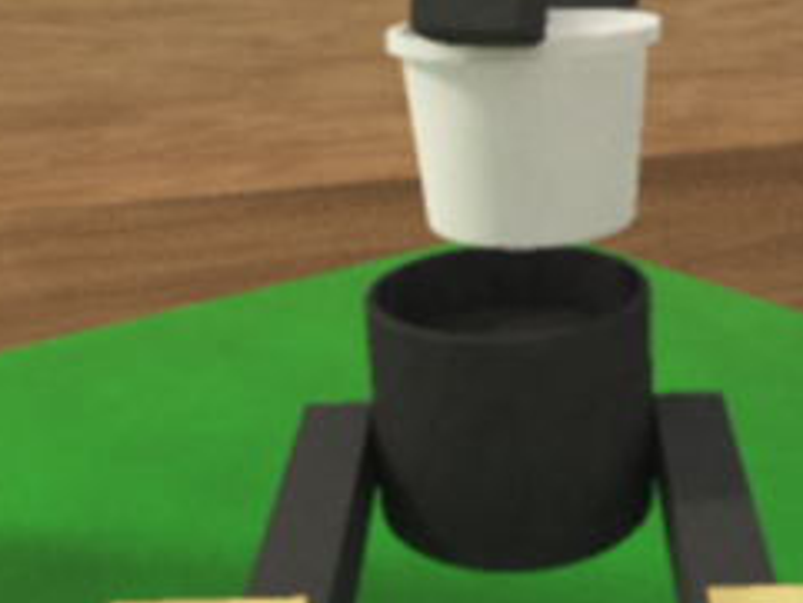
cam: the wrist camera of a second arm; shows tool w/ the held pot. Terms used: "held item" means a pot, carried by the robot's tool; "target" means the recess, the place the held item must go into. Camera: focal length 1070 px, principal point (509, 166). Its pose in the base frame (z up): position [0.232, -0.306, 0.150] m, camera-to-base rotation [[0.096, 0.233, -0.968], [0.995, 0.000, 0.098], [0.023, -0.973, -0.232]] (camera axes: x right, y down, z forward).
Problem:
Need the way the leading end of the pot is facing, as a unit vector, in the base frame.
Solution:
[0.00, 0.07, -1.00]
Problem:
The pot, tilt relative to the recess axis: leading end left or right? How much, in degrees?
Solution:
0°
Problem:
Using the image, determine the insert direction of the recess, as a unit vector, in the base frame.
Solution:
[0.01, 0.07, -1.00]
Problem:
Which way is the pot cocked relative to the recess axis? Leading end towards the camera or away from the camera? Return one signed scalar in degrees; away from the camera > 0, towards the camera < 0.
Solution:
0
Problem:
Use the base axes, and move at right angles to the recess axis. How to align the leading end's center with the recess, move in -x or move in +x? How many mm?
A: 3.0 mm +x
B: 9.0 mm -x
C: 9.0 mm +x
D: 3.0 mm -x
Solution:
D
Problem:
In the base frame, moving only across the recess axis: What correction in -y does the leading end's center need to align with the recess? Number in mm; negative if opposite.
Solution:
3.3
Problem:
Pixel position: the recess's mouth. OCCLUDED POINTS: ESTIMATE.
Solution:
(507, 284)
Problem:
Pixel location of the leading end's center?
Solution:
(531, 215)
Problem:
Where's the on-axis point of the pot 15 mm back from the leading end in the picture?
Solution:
(526, 96)
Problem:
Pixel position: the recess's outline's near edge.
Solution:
(507, 335)
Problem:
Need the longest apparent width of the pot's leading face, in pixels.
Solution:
204
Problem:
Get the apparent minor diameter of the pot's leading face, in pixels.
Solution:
58
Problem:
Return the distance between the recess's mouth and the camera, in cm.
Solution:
13.8 cm
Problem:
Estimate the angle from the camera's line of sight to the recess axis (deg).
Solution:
70
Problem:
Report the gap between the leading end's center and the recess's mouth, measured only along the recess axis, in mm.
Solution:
9.8
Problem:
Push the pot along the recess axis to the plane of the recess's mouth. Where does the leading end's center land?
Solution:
(535, 290)
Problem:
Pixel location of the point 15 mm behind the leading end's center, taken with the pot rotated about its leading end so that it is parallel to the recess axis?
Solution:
(526, 96)
